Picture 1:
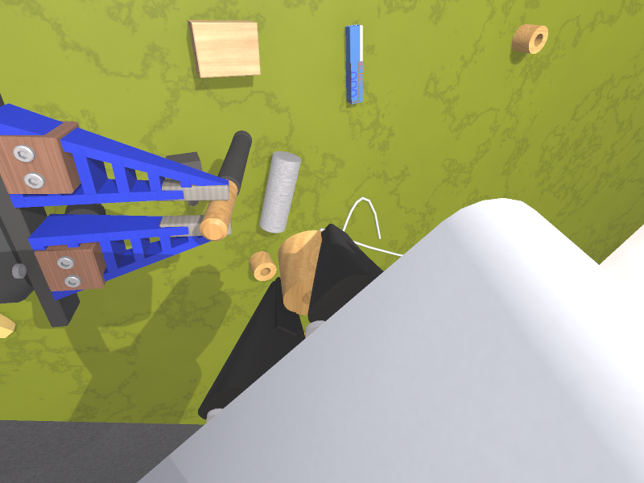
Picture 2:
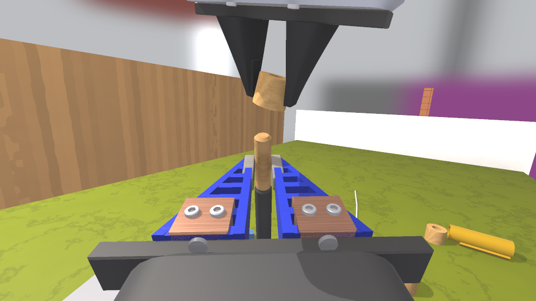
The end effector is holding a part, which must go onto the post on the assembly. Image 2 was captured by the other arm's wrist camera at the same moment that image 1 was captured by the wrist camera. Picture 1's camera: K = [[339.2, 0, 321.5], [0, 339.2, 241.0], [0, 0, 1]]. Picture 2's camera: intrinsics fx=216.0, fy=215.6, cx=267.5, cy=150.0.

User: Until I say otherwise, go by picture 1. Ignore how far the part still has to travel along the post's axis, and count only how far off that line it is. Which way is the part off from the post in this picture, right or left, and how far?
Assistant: Right, 32.0 mm
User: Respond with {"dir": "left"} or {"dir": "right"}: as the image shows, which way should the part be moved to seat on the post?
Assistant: {"dir": "left"}
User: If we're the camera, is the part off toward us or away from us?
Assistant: away from us
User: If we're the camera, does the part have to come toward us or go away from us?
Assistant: toward us
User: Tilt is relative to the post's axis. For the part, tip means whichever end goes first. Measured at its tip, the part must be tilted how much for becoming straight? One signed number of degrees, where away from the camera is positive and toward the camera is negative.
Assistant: +15°
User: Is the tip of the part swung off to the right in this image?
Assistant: No.
